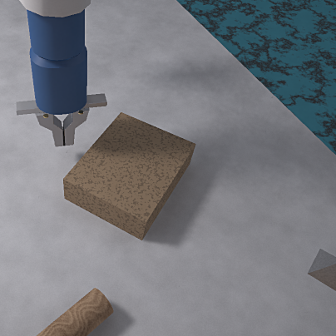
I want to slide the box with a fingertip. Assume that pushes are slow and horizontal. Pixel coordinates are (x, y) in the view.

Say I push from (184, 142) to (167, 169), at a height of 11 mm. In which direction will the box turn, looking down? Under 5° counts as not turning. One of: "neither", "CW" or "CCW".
CW

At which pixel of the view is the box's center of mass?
(130, 171)

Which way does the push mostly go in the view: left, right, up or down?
down
